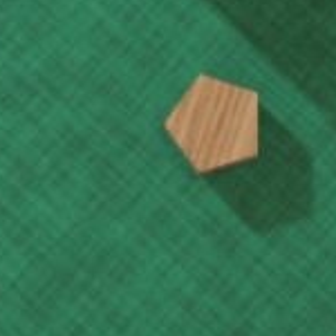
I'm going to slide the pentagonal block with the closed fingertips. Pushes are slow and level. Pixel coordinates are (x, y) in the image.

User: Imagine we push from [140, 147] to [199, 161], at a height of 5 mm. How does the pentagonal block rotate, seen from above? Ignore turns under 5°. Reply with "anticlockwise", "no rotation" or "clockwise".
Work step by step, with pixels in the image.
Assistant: In the image, it goes mostly right.
The center of mass is at [215, 125].
The push's line passes below the center of mass.
Pushing right, below the center of mass, turns it counterclockwise.
Answer: anticlockwise
